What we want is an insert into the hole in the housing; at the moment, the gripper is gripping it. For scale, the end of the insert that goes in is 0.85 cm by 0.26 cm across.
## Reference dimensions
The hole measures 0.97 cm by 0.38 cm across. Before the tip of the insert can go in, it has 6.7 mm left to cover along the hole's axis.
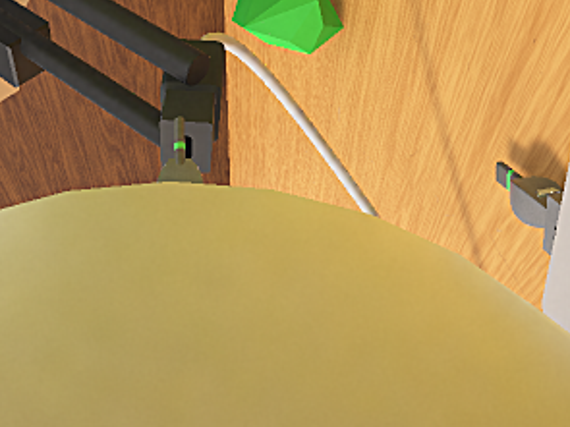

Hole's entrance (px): [185, 147]
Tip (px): [179, 125]
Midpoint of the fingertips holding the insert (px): [180, 240]
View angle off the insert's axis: 56 degrees
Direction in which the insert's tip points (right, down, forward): [0.00, -0.87, 0.49]
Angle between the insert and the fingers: 49 degrees
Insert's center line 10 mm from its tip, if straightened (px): [176, 153]
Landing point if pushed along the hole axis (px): [182, 108]
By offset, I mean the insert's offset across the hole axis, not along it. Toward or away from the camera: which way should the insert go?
Away from the camera
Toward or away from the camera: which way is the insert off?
Toward the camera
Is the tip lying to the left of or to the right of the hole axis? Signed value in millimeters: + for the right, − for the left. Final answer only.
-2
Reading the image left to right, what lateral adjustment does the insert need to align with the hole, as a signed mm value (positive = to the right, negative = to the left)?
+2 mm
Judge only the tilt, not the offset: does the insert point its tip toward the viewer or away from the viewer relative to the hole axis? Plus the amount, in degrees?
Toward, 12 degrees
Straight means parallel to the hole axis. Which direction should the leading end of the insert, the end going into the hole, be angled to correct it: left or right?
right
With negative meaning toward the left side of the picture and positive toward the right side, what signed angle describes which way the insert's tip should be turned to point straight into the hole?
+7°
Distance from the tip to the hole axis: 15 mm
